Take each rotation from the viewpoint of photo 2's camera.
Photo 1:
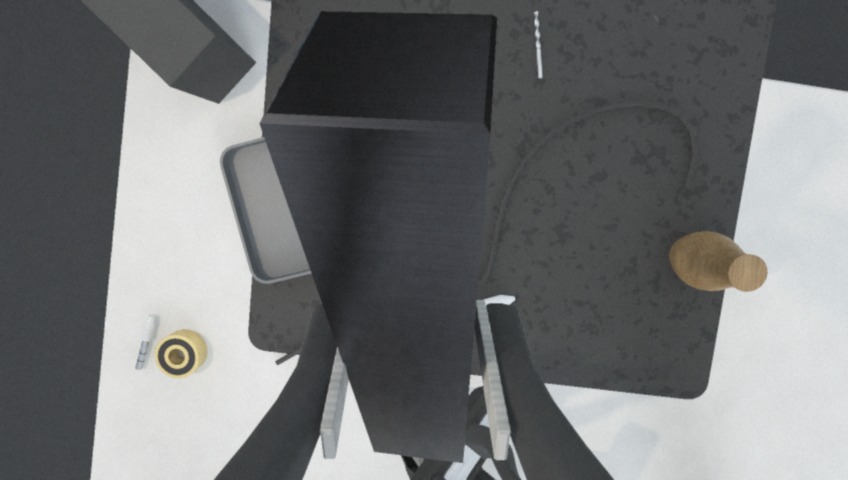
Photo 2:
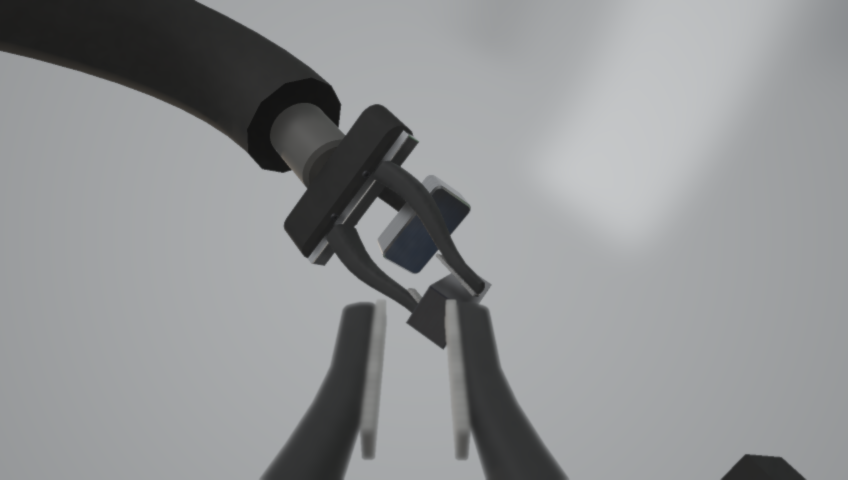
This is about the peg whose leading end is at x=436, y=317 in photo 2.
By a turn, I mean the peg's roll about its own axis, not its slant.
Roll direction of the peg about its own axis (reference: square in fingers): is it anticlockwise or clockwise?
anticlockwise
